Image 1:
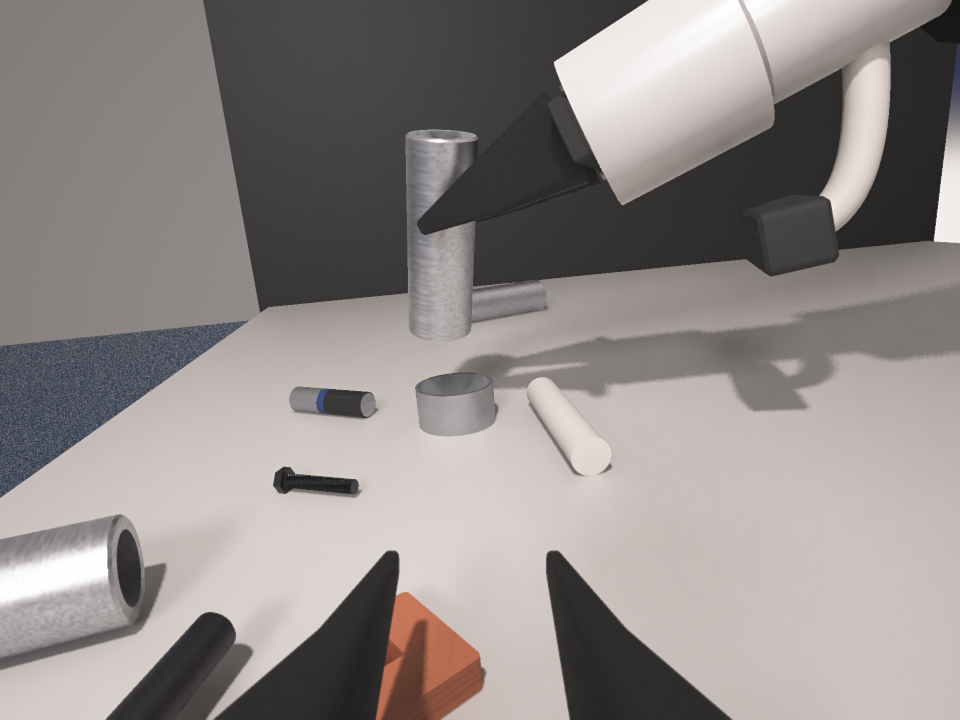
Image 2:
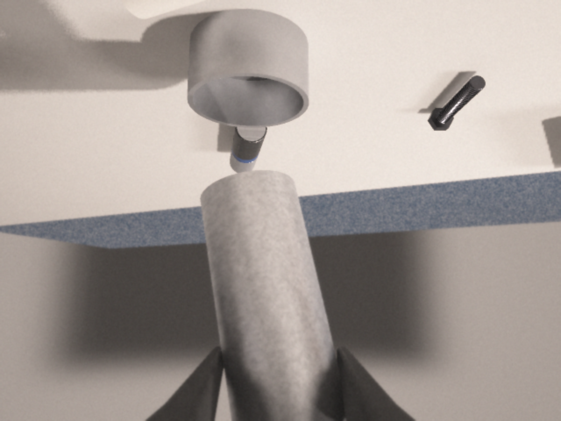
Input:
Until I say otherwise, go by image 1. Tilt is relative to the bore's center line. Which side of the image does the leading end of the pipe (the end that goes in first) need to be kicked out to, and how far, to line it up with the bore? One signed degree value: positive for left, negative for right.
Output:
-6°
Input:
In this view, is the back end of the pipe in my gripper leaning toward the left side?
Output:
No
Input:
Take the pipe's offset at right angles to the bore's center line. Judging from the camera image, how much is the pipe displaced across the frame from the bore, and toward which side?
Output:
4 mm toward the left
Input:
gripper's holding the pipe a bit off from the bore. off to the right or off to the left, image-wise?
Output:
to the left
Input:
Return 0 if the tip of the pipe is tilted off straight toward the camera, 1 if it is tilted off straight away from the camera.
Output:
1
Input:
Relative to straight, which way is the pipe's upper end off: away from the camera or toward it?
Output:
Its upper end is off toward the camera.
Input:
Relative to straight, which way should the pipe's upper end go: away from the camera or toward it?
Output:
Its upper end should go away from the camera.
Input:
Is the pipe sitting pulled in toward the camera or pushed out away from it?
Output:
Pushed out away from the camera, 2 mm.
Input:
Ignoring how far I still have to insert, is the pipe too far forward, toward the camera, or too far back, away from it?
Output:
It's too far back.
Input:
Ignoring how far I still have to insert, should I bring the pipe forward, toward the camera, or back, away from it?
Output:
I should bring it forward.
